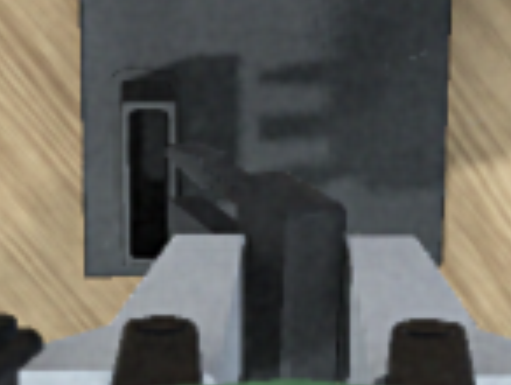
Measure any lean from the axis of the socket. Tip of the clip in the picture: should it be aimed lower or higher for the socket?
lower
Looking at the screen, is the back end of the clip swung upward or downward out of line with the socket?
downward
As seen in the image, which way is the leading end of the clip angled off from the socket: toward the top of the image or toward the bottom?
top
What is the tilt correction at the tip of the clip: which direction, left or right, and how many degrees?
Right, 19.3°
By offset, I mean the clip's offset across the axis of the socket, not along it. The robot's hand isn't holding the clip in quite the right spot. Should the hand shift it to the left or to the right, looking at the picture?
It should shift it to the left.
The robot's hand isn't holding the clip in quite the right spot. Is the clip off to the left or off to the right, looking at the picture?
It's off to the right.
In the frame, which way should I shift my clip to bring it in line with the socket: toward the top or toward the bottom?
top
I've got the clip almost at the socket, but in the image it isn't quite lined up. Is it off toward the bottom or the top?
bottom
